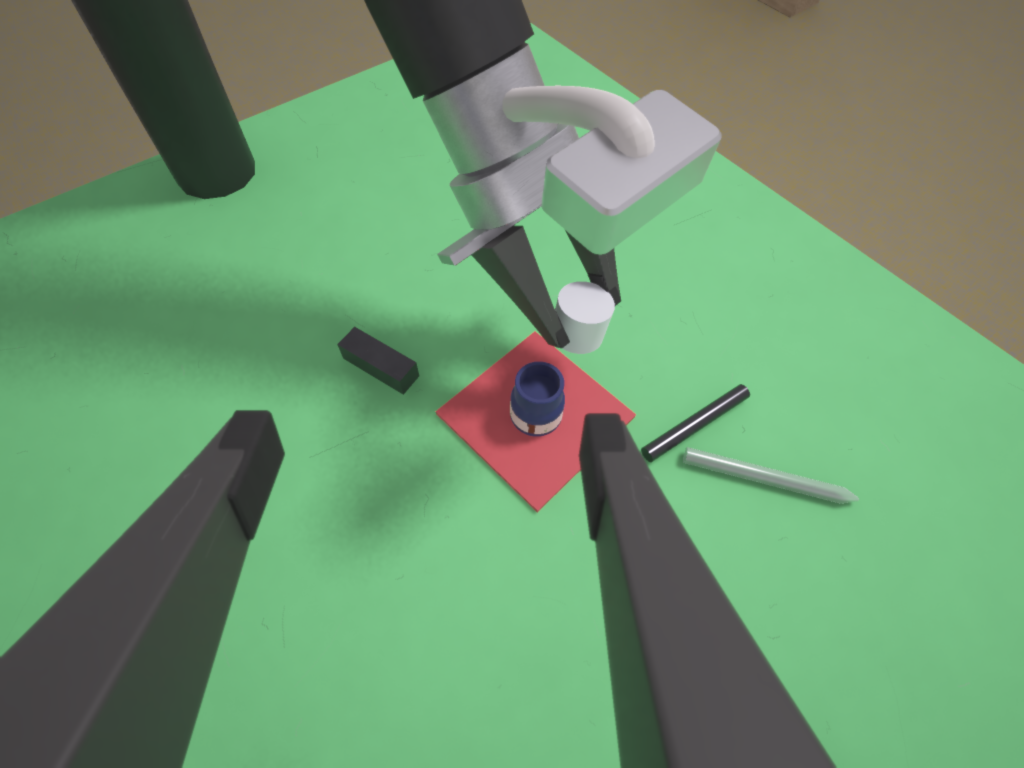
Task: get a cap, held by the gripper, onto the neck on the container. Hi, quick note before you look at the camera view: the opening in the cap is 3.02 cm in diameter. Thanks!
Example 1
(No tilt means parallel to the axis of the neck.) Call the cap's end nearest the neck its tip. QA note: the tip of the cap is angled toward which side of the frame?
Left
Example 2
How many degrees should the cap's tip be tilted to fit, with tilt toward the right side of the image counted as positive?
5°
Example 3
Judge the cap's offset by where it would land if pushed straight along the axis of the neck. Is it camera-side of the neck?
No.
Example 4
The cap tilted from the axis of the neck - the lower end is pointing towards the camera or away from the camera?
Towards
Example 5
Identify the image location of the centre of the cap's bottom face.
(576, 333)
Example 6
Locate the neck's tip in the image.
(539, 381)
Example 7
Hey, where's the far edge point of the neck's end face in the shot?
(543, 361)
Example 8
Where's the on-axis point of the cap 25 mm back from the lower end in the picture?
(585, 305)
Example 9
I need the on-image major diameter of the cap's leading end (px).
54 px
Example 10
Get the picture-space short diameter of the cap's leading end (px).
40 px
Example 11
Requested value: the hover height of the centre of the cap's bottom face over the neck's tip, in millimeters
3 mm
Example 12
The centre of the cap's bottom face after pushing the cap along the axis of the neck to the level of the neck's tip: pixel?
(575, 336)
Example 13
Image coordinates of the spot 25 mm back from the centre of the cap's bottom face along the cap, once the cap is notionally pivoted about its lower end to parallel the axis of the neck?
(581, 307)
